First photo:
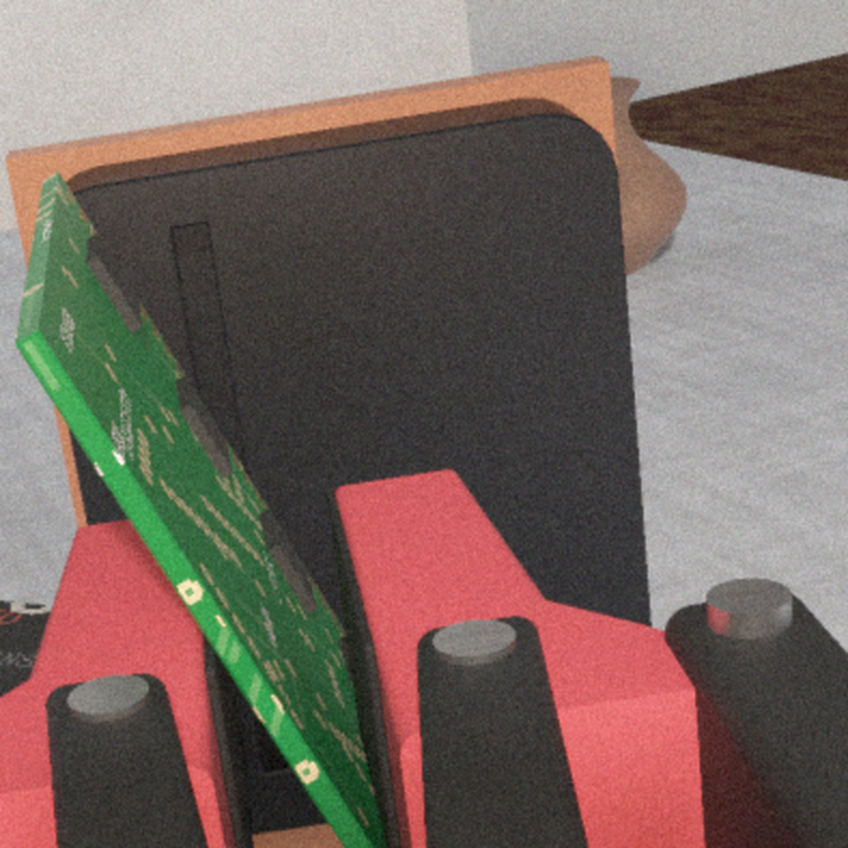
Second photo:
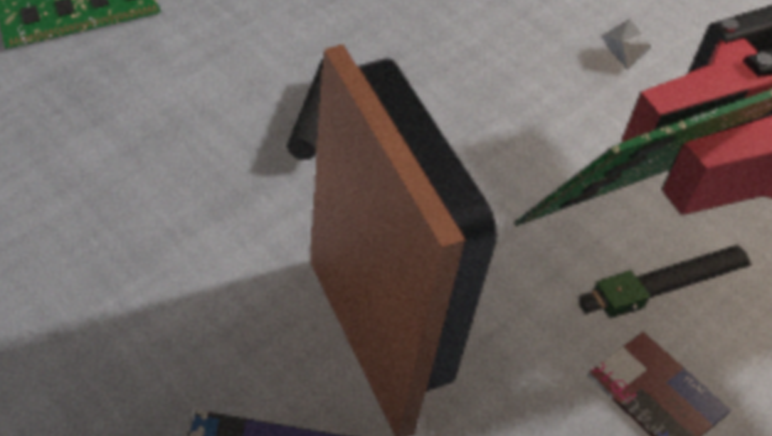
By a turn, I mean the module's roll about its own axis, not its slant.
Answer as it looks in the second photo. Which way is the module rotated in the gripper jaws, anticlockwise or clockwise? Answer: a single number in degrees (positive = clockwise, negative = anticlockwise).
21.7
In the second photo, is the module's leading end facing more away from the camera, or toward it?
toward
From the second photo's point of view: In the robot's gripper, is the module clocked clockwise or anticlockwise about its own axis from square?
clockwise
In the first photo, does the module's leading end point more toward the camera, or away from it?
away
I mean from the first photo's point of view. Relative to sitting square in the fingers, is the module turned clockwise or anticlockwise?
anticlockwise
